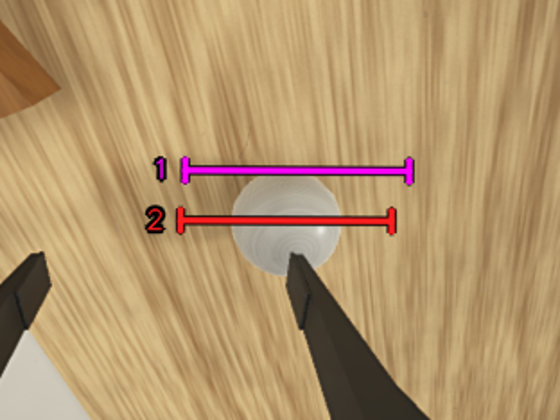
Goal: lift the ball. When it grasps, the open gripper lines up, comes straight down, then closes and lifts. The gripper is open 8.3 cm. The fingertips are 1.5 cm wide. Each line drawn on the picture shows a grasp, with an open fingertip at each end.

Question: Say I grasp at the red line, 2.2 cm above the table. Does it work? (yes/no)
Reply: yes
